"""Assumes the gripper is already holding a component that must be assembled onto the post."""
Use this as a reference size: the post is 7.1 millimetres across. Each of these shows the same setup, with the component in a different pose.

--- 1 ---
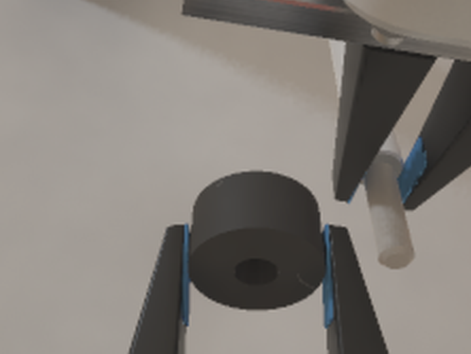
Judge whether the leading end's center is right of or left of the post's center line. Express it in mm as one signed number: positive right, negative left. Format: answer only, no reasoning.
-25.2
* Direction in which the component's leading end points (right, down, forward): [0.05, -0.71, 0.70]
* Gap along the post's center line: 0.9 mm

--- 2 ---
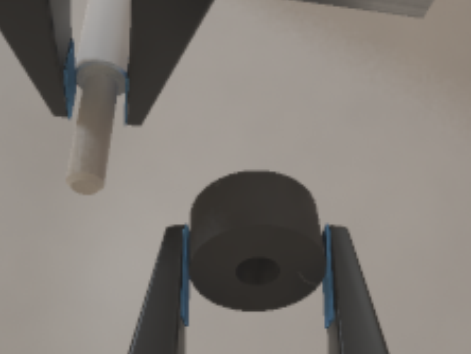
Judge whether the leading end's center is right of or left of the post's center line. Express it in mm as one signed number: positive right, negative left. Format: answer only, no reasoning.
31.2
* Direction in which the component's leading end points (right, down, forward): [0.00, -0.69, 0.72]
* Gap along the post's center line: 3.4 mm

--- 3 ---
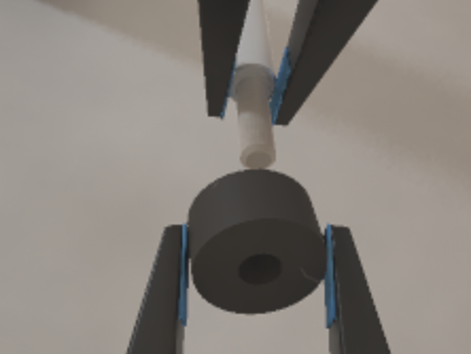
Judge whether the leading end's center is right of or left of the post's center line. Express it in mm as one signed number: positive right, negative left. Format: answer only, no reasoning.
-2.5
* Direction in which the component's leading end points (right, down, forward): [-0.08, -0.63, 0.77]
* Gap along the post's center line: 13.1 mm

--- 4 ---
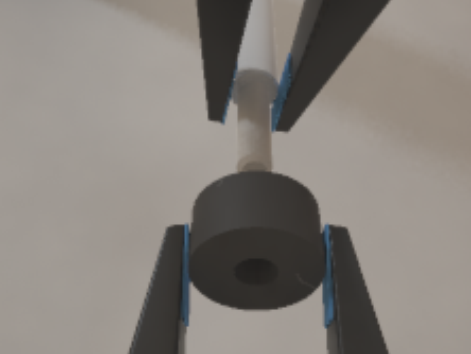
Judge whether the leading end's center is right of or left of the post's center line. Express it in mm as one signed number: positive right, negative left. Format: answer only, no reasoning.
0.0
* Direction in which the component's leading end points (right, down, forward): [0.05, -0.71, 0.70]
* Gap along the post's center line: 11.7 mm

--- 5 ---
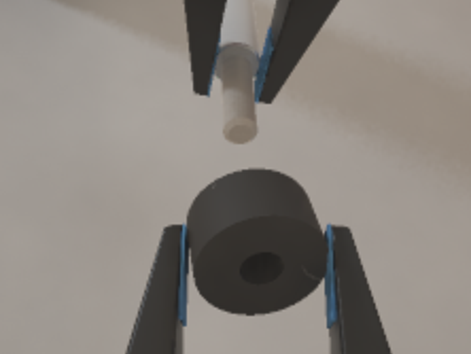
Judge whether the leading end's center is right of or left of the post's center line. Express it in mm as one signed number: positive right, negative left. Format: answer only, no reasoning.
0.5
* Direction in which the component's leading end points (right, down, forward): [-0.11, -0.60, 0.79]
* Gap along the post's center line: 20.6 mm

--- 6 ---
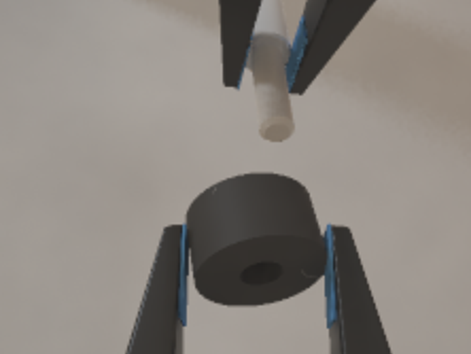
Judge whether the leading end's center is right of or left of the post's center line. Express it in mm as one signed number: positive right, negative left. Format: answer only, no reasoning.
-7.2
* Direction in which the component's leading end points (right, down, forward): [-0.13, -0.78, 0.62]
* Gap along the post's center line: 18.1 mm

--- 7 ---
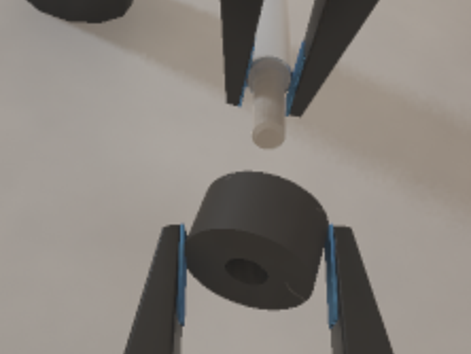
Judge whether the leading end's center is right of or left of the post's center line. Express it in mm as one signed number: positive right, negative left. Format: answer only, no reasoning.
-0.5
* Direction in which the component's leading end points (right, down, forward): [0.31, -0.73, 0.61]
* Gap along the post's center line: 22.5 mm

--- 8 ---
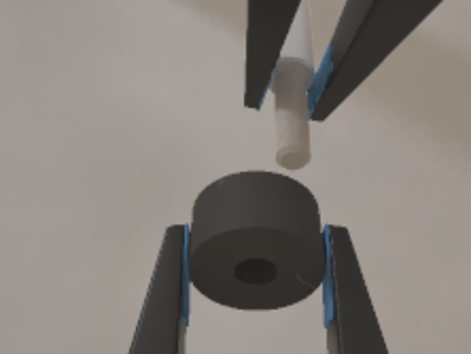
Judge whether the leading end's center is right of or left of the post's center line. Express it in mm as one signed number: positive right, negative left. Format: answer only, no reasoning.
-7.3
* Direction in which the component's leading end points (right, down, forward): [0.05, -0.71, 0.70]
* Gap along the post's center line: 14.1 mm
